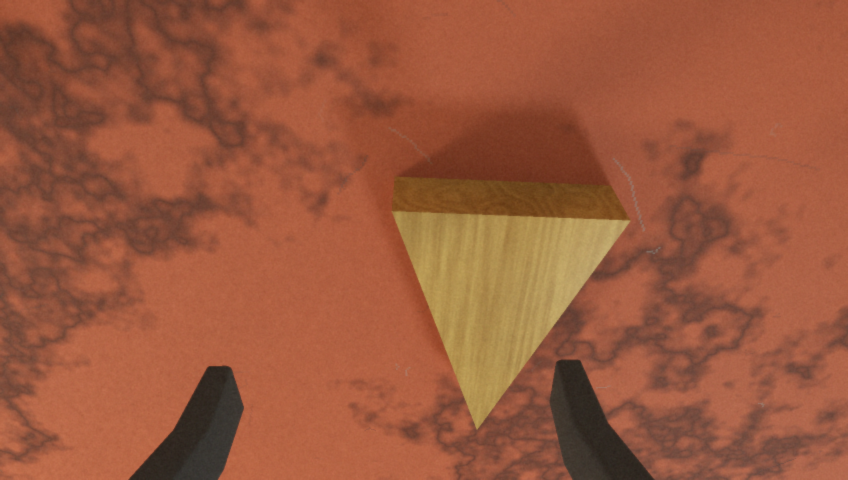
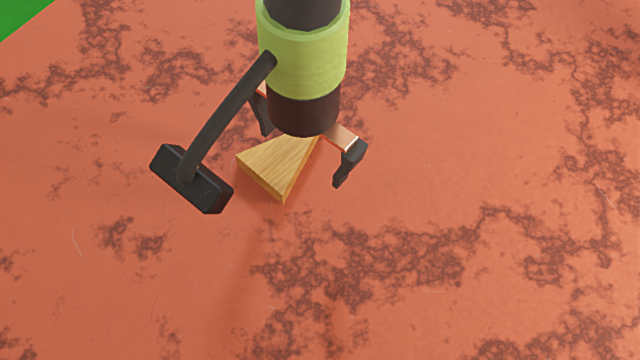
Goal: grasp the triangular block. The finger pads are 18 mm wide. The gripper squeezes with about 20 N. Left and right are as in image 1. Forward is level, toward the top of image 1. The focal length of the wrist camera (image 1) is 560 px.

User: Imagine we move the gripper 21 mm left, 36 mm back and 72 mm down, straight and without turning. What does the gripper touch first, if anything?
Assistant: The triangular block

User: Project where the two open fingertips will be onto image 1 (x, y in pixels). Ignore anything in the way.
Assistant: (251, 307) and (455, 303)

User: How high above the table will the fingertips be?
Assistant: -19 mm

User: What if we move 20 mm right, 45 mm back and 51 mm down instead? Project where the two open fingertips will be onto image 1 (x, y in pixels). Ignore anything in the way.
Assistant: (349, 362) and (564, 358)

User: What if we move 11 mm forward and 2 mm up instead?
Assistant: (228, 364) and (559, 358)

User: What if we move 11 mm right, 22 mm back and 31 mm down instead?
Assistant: (309, 360) and (559, 355)
